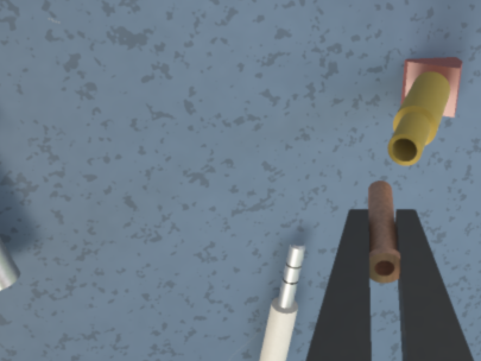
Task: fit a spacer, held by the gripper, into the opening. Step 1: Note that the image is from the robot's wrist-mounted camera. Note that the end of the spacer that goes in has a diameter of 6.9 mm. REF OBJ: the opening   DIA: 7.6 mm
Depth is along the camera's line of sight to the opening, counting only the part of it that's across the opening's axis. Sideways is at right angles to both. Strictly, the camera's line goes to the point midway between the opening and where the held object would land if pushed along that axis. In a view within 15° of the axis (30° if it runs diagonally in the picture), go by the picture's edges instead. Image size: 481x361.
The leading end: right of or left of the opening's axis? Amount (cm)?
left, 0.2 cm
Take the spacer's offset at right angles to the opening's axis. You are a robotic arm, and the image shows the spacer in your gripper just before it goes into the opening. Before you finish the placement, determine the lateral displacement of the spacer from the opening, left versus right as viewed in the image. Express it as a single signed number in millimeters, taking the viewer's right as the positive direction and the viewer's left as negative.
-2 mm
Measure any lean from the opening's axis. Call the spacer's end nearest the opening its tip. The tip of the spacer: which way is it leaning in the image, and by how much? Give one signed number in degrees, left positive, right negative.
15°
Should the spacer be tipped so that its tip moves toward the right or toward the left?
Its tip should move toward the right.
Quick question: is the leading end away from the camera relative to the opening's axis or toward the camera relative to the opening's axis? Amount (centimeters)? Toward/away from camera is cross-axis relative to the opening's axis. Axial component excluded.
away, 0.9 cm
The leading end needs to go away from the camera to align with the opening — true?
no
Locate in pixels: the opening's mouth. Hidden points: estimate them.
x=404, y=150
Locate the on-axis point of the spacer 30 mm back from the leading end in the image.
x=384, y=260
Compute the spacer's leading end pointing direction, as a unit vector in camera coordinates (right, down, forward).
[0.00, -0.47, 0.88]
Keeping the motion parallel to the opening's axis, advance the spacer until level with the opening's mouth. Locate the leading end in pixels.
x=388, y=172
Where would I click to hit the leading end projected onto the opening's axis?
x=396, y=167
